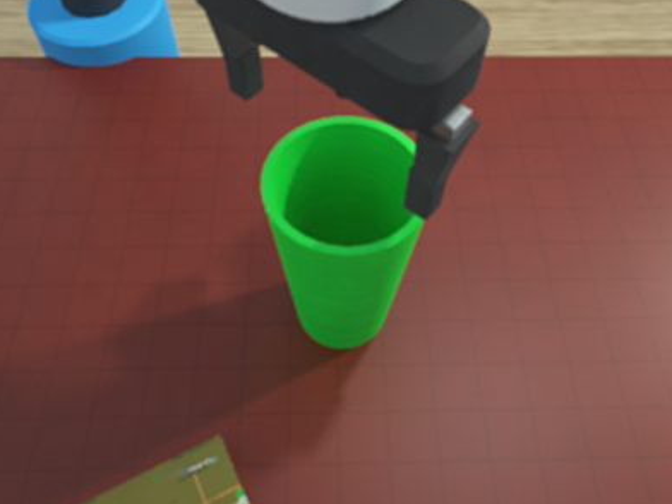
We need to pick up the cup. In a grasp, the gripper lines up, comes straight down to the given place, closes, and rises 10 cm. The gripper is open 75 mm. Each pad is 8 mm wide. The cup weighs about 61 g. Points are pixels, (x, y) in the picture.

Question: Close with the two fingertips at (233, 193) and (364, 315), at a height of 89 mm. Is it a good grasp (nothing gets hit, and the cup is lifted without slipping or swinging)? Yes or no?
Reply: No
